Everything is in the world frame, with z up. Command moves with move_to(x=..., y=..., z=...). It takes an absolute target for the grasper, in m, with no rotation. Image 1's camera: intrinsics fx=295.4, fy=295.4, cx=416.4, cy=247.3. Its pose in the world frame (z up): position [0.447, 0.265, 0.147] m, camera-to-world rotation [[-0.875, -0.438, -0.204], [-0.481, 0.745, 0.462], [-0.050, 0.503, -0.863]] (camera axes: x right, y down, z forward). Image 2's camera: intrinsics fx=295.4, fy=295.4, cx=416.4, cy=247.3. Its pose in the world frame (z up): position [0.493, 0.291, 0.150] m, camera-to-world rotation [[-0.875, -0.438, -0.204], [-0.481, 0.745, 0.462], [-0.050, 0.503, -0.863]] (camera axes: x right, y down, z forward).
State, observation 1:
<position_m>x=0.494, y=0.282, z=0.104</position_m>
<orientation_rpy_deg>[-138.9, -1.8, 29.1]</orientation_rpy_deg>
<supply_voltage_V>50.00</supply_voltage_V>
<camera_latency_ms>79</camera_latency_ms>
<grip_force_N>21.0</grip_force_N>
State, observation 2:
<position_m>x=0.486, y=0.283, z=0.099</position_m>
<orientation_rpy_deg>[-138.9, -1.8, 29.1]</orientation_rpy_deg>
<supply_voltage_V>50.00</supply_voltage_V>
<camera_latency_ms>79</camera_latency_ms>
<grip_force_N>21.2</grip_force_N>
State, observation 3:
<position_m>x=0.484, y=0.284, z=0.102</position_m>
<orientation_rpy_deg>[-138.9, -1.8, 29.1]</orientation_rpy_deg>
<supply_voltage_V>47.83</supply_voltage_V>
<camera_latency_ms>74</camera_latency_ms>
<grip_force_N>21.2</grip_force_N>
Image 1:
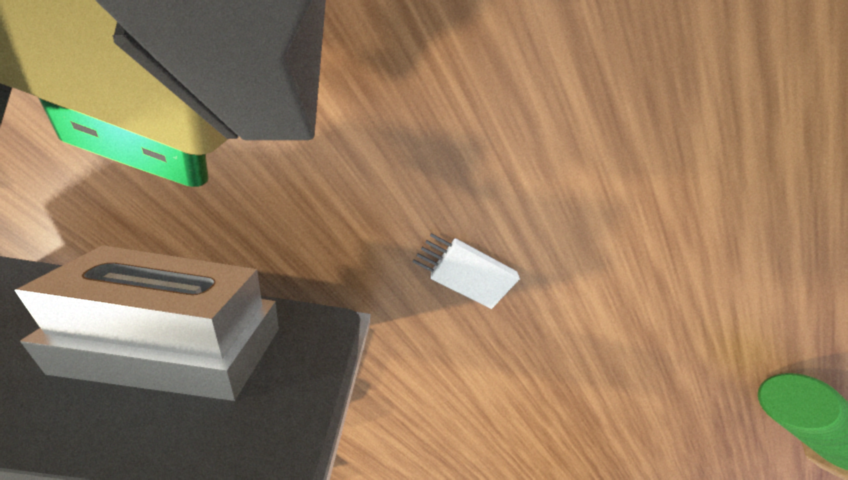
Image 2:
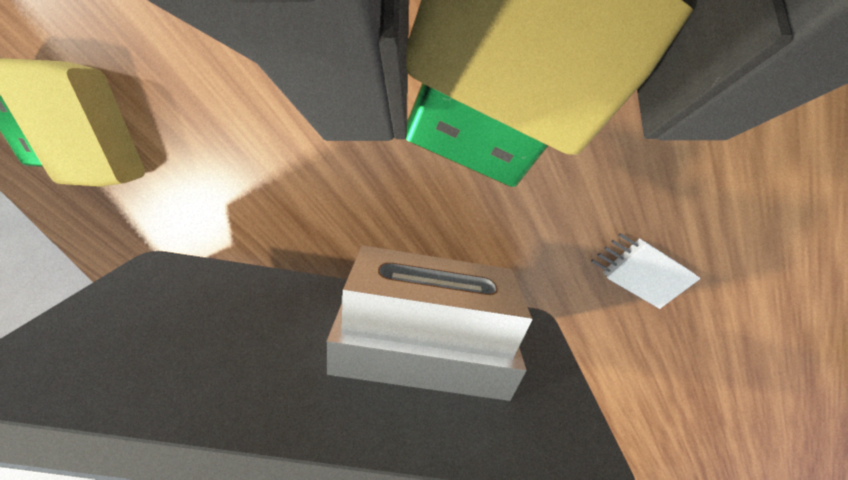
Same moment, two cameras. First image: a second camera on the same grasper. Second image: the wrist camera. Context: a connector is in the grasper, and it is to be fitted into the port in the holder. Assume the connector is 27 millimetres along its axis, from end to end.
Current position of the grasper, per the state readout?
x=0.484, y=0.284, z=0.102
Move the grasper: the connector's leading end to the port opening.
move_to(x=0.477, y=0.303, z=0.107)
